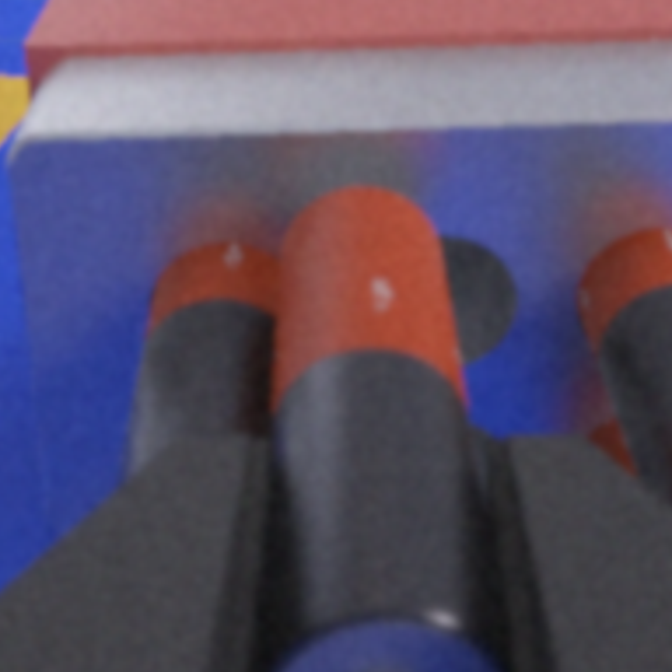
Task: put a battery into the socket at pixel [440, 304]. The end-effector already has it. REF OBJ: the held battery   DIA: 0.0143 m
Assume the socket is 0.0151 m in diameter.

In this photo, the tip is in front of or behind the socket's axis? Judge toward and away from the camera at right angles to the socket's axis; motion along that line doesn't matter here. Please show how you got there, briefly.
Tip at (360, 256), socket at (440, 304)
Gap along the axis ≈ 6.2 mm
Pushed straight in, it lands at (358, 222)
Its miss has a component of 90.7 px toward the viewer
Scale that way ≈ 9.18 px/mm
Offset = 90.7 / 9.18 = 9.9 mm
Answer: in front
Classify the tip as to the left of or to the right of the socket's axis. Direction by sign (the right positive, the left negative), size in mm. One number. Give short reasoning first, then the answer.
Tip at (360, 256), socket at (440, 304)
Gap along the axis ≈ 6.2 mm
Pushed straight in, it lands at (358, 222)
Its miss has a component of 71.3 px to the left
Scale that way ≈ 10.47 px/mm
Offset = 71.3 / 10.47 = 6.8 mm
Answer: -6.8
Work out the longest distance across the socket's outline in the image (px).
156 px
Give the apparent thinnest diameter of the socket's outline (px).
134 px
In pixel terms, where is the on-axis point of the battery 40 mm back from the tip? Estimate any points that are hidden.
(380, 583)
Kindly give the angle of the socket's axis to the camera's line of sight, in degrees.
33 degrees
